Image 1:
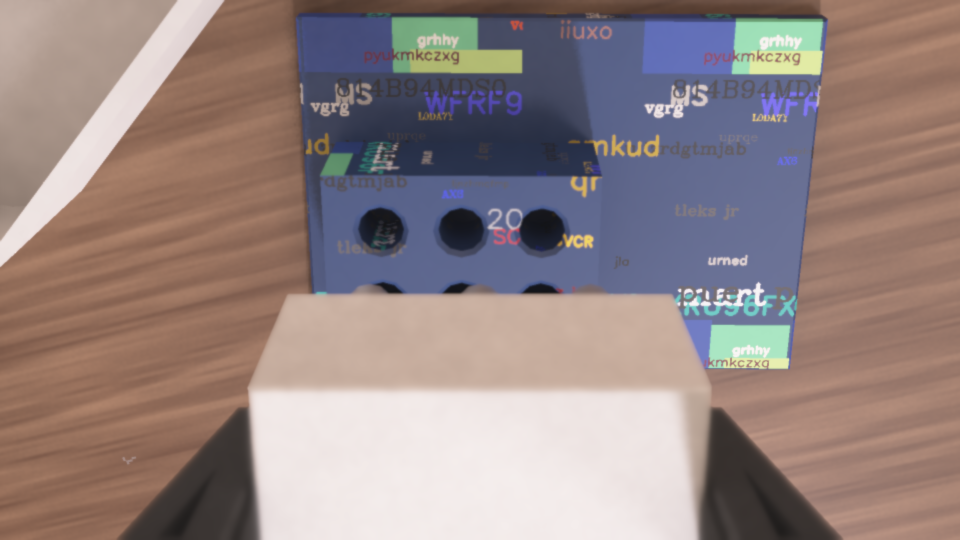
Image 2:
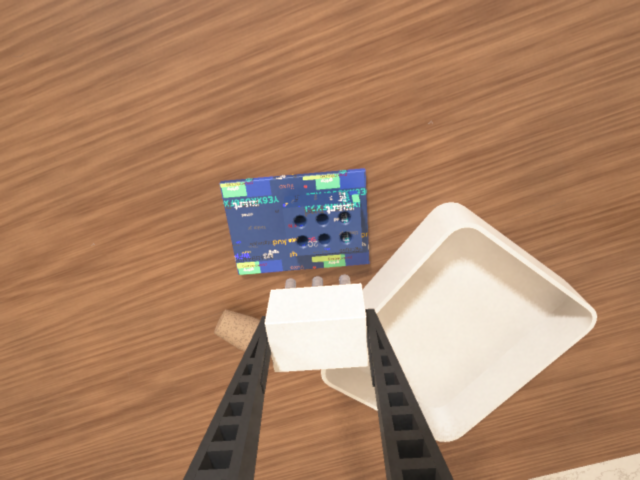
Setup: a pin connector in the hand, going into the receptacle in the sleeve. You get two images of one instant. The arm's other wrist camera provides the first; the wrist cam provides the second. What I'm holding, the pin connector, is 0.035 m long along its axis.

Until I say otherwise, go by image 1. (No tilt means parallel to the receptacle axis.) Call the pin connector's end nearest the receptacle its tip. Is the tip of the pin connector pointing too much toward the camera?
No

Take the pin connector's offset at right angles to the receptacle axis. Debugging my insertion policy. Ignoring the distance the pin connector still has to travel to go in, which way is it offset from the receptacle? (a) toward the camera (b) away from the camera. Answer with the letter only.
a

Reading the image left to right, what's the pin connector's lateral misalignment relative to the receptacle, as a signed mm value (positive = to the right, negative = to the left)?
+3.1 mm

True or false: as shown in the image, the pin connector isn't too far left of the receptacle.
True
